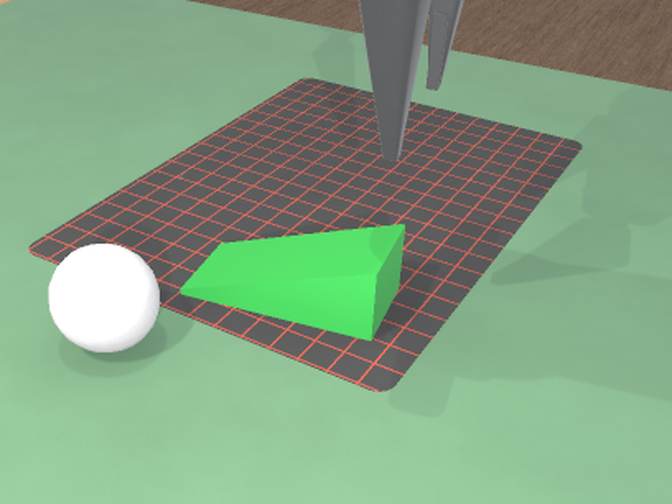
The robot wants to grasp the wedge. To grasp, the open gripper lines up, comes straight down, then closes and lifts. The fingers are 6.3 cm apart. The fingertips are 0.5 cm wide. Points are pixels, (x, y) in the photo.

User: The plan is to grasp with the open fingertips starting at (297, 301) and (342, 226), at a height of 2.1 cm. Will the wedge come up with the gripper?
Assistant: Yes
